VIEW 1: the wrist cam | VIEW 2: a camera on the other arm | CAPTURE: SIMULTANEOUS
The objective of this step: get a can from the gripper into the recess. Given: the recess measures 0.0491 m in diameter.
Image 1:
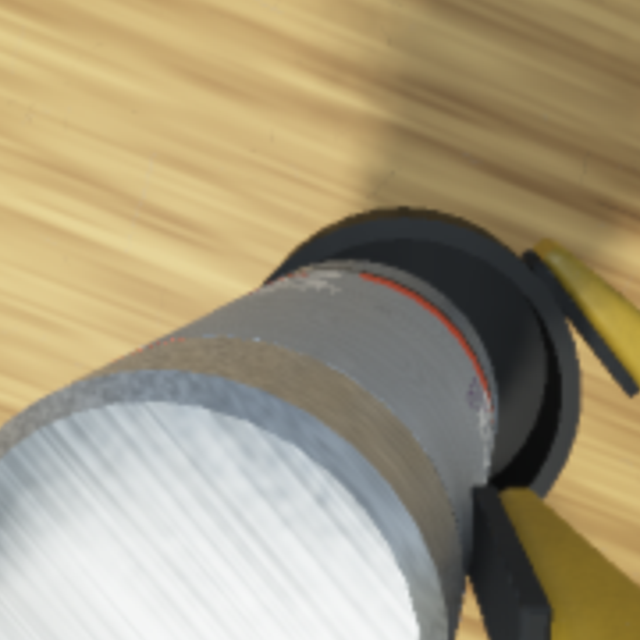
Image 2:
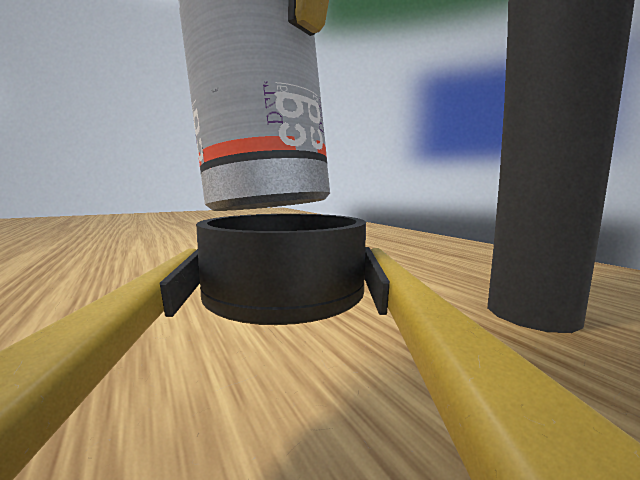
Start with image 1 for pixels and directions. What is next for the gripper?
Tilt the can's back end 8° to the right, pivoting on its leading end. Move the can 0.007 m to the right. Then push it straight in.
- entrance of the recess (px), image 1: (401, 400)
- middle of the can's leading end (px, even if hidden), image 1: (353, 404)
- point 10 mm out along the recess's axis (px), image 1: (401, 417)
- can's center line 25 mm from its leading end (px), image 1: (317, 451)
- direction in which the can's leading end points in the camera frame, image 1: [0.18, -0.27, 0.94]
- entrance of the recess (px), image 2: (283, 220)
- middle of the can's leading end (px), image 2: (270, 205)
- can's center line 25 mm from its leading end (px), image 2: (262, 133)
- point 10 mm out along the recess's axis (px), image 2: (283, 190)
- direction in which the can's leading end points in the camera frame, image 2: [0.10, 0.99, 0.07]
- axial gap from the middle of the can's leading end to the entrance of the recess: 0.005 m
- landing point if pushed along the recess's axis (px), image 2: (270, 219)
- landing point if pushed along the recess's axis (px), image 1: (354, 396)
